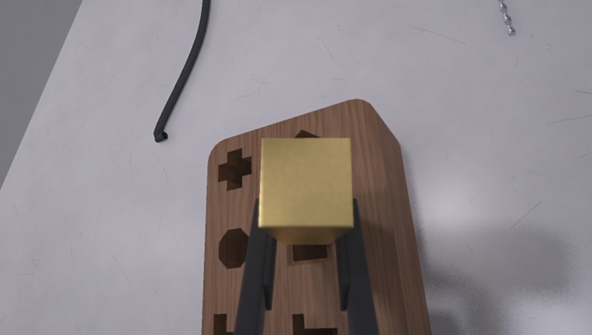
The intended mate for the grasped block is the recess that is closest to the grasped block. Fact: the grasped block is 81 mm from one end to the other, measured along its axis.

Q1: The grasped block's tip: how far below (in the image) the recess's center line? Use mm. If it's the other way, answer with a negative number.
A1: -6.0
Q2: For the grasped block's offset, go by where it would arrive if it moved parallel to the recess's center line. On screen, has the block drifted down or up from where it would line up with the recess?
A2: Up
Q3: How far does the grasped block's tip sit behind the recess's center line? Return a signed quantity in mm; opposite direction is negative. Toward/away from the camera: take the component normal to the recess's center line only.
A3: -3.3
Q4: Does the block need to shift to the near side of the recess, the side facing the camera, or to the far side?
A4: far
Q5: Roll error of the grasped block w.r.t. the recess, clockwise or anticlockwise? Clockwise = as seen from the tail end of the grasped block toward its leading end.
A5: clockwise
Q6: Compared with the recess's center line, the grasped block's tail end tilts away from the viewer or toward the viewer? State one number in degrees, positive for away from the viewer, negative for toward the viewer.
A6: -28
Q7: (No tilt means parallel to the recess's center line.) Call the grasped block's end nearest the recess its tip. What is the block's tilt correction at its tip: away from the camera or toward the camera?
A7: The tip needs 28° toward the camera.
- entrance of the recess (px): x=308, y=237
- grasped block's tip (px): x=305, y=221
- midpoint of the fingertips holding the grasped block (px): x=305, y=209
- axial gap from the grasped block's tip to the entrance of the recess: 12.4 mm
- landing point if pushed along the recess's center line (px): x=318, y=226
